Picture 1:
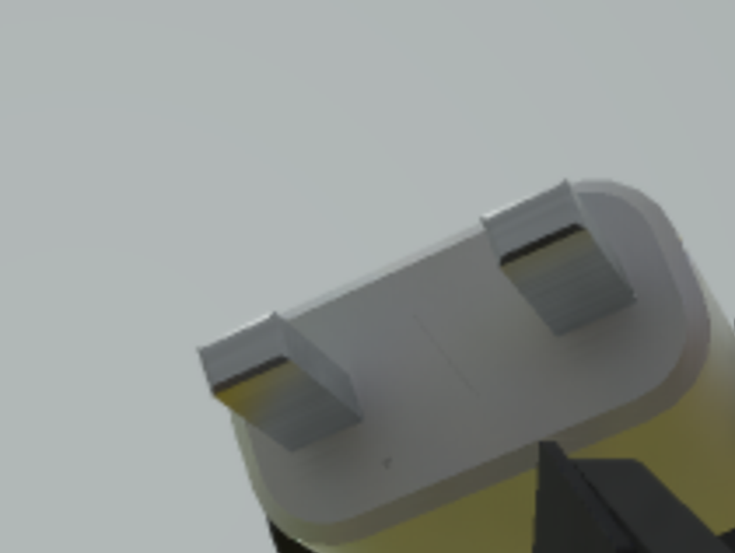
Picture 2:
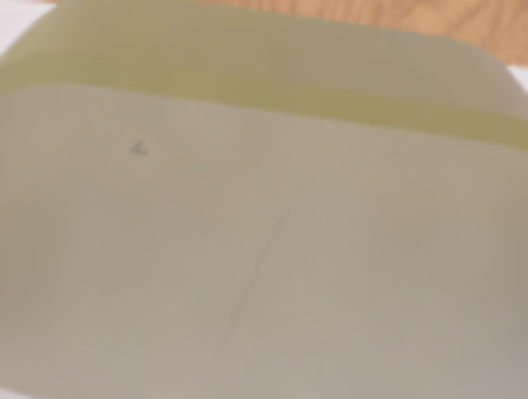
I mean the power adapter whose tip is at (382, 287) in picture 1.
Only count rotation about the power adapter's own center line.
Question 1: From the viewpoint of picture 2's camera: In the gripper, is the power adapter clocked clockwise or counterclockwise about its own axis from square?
Clockwise

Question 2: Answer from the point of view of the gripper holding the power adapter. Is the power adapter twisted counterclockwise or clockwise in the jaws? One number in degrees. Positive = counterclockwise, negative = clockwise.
-7

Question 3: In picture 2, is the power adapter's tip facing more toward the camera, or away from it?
Away

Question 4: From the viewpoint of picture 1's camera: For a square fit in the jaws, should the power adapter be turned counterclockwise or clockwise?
Clockwise

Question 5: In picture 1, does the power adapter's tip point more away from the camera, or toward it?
Toward
